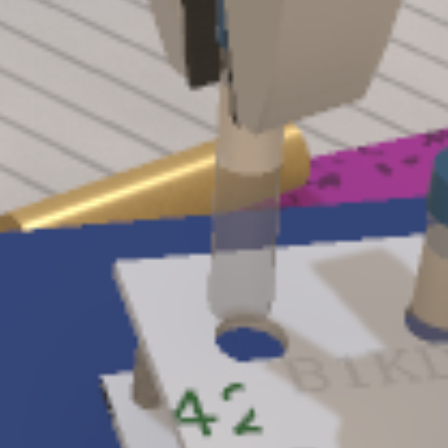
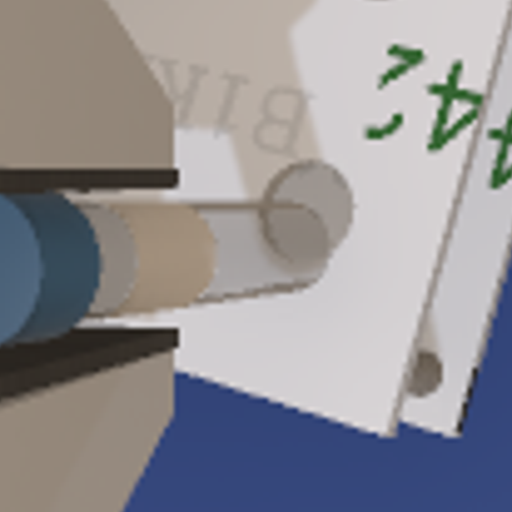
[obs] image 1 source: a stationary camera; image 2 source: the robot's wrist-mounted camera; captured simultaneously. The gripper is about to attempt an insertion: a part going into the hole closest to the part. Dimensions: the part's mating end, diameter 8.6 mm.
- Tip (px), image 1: (239, 309)
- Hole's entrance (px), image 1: (251, 339)
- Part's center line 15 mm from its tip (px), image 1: (245, 212)
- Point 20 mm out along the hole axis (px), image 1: (269, 223)
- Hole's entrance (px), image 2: (306, 210)
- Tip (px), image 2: (293, 246)
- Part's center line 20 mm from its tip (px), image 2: (188, 254)
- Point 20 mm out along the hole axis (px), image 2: (210, 173)
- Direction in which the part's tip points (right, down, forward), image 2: [0.29, 0.02, 0.96]
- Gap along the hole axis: 2.2 mm
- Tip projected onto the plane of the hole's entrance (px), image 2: (302, 249)
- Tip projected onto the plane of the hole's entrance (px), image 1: (238, 321)
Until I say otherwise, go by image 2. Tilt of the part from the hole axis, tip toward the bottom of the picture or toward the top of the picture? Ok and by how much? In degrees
9.1 degrees up
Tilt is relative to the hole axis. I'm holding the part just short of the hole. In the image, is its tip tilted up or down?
Up
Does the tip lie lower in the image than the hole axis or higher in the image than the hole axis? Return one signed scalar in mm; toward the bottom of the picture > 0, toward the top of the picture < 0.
+3.7
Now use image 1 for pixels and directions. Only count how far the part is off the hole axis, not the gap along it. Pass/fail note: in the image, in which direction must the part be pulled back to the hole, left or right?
Right
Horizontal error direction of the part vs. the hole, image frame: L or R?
L
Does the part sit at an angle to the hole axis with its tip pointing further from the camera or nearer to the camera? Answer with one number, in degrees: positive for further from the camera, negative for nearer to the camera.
-8.1
